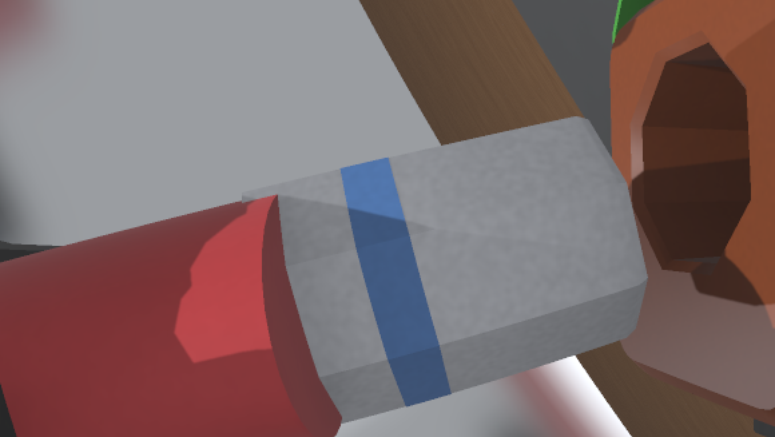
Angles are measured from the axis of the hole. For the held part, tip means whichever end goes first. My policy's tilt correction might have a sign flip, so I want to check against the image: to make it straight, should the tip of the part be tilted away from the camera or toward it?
The tip should be tilted away from the camera.

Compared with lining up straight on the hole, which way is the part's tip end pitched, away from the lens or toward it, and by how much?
Toward the lens, 3°

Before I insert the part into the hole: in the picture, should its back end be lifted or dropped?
Lifted

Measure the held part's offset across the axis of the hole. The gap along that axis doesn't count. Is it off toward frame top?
No

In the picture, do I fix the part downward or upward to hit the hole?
Fix it upward in the picture.

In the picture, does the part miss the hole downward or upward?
It misses downward in the picture.
